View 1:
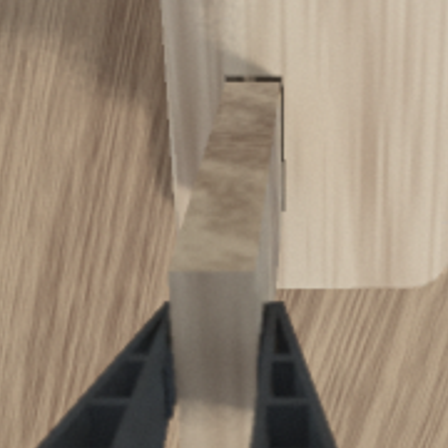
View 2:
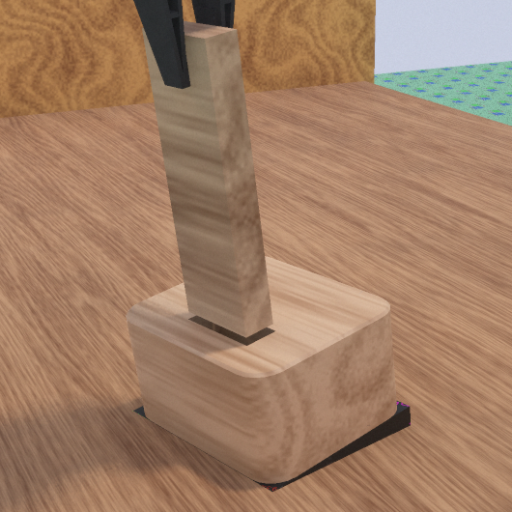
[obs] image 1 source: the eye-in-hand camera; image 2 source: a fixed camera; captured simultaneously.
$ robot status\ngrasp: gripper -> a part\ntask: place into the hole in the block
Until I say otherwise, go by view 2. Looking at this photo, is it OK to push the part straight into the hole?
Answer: Yes. It's lined up and straight, so slide it straight in.
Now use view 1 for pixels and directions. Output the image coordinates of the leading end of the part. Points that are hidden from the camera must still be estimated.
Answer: [255, 150]
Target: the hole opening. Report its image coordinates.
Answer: [255, 146]
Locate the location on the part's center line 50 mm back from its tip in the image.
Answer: [241, 226]
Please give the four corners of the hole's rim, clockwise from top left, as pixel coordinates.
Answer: [224, 76], [282, 76], [285, 211], [230, 211]
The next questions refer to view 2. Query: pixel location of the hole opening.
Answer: [231, 325]
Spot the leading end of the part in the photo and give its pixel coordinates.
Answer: [230, 317]
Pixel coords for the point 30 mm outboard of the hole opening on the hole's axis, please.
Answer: [220, 253]
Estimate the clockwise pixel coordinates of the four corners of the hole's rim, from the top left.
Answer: [187, 319], [216, 305], [276, 331], [246, 346]
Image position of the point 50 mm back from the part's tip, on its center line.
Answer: [212, 195]
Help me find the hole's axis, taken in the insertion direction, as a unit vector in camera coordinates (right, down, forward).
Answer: [0.10, 0.88, 0.47]
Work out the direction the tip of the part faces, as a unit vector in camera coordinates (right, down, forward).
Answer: [0.09, 0.87, 0.48]
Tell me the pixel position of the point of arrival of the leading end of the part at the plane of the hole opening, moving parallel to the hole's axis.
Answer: [231, 325]
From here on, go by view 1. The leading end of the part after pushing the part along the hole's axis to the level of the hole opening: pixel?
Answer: [255, 146]
